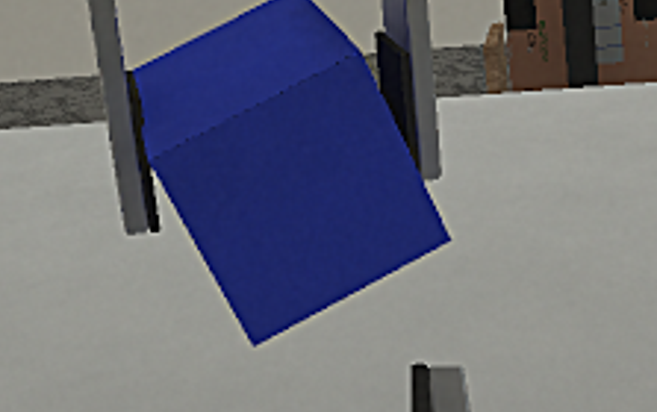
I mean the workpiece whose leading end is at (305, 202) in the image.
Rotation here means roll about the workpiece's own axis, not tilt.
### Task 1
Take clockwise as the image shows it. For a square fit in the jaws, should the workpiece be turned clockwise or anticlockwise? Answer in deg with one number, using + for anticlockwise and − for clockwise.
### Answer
-19
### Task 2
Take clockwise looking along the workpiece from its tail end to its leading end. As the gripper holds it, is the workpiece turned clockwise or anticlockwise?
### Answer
clockwise
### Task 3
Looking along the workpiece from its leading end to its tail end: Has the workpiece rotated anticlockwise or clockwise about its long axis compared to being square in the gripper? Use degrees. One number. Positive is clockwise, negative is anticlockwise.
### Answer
-19
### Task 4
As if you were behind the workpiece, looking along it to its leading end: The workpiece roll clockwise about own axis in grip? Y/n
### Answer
yes
